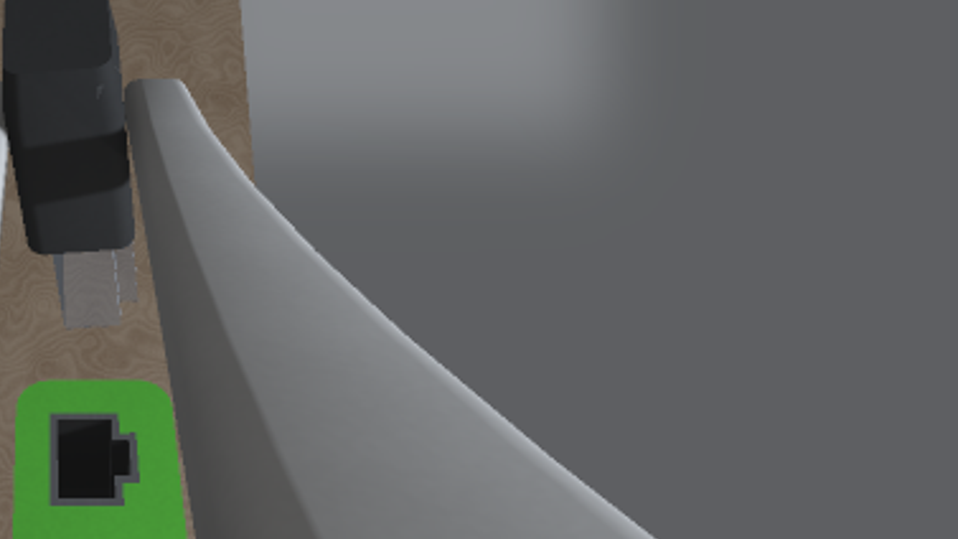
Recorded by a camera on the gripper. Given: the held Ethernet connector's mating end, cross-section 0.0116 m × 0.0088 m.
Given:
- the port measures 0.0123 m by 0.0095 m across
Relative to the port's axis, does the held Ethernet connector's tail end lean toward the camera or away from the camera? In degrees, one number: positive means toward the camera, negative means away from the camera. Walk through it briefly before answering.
If it were straight, the held Ethernet connector would be seen about 45° from end-on
It's seen about 38° from end-on
Its tail end leans 45 - 38 = 7° toward the camera, so its tip points away from the camera
So: 7

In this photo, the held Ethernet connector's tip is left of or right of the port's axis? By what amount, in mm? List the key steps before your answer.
Tip at (91, 288), port at (85, 457)
Gap along the axis ≈ 27.3 mm
Pushed straight in, it lands at (89, 435)
Its miss has a component of 3.2 px right
Scale that way ≈ 7.56 px/mm
Offset = 3.2 / 7.56 = 0.4 mm
So: right, 0.4 mm

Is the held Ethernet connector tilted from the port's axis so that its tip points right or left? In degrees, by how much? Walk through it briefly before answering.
Tip at (91, 288)
30 mm back along its center line: (67, 108)
If it were straight, that would be at (94, 84)
The difference has a component of 26.7 px left
At about 9.54 px/mm, that's 26.7 / 9.54 = 2.8 mm
Its tail end leans asin(2.8 / 30) = 5° that way, so its tip points right
So: right, 5 degrees

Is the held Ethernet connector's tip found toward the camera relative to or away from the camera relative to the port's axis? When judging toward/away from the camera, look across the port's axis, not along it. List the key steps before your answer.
Tip at (91, 288), port at (85, 457)
Gap along the axis ≈ 27.3 mm
Pushed straight in, it lands at (89, 435)
Its miss has a component of 21.9 px away from the camera
Scale that way ≈ 6.32 px/mm
Offset = 21.9 / 6.32 = 3.5 mm
So: away
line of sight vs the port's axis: 37 degrees
